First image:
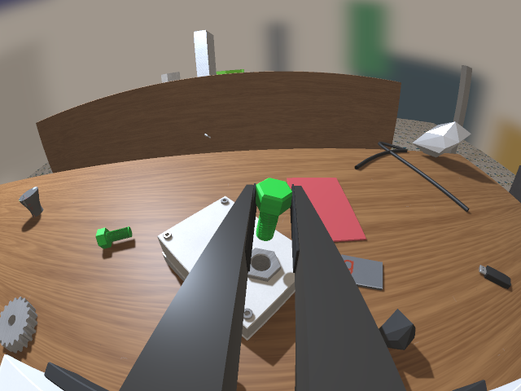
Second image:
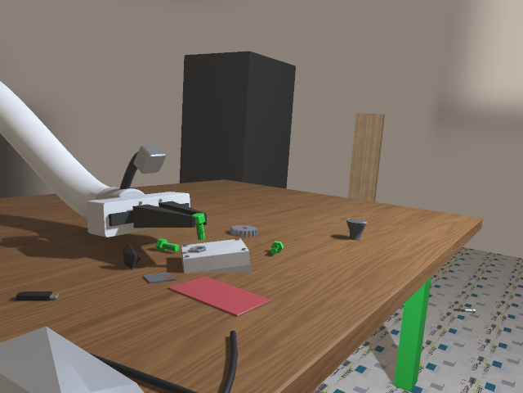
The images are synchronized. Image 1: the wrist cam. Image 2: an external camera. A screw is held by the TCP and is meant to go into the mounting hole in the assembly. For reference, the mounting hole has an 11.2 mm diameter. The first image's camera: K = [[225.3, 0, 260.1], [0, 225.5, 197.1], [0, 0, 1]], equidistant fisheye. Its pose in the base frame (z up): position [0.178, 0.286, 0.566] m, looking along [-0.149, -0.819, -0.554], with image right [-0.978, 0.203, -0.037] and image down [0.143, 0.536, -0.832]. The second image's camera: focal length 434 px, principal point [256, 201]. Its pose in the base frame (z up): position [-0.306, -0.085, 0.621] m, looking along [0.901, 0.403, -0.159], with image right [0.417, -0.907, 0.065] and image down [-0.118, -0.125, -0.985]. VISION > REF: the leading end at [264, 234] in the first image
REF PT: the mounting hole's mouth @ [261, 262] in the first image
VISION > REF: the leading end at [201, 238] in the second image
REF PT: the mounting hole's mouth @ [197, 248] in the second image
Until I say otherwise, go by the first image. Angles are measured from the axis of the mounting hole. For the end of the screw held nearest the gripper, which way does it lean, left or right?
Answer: right
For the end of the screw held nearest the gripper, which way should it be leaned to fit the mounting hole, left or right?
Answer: left
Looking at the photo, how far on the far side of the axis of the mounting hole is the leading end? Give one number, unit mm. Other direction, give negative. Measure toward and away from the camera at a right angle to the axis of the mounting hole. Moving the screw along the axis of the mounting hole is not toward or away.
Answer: 8.9
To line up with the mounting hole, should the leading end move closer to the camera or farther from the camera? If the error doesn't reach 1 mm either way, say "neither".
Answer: closer
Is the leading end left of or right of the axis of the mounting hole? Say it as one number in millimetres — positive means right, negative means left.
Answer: 0.0
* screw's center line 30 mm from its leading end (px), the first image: [274, 191]
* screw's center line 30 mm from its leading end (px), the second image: [198, 216]
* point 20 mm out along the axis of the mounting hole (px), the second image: [196, 233]
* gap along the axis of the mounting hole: 13.7 mm
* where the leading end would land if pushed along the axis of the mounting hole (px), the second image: [202, 249]
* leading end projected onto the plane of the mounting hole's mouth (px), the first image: [262, 250]
